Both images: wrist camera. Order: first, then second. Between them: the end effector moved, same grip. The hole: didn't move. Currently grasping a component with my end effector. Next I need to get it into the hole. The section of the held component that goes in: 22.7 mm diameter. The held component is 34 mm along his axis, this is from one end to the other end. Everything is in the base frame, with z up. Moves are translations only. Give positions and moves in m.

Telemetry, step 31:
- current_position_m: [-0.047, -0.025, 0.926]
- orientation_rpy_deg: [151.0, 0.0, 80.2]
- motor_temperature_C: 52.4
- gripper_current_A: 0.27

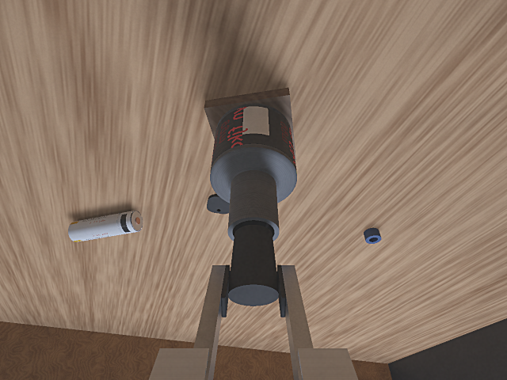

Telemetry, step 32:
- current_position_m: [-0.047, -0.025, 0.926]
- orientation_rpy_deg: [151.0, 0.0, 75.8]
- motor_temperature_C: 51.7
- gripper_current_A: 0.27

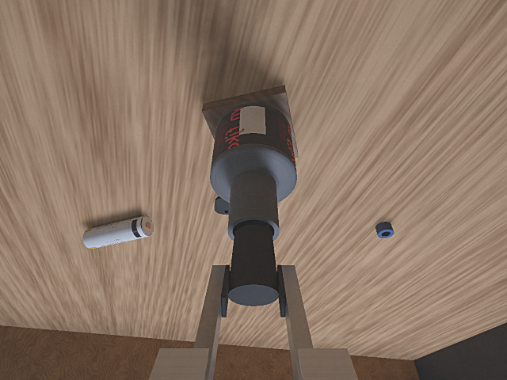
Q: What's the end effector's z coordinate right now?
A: 0.926 m
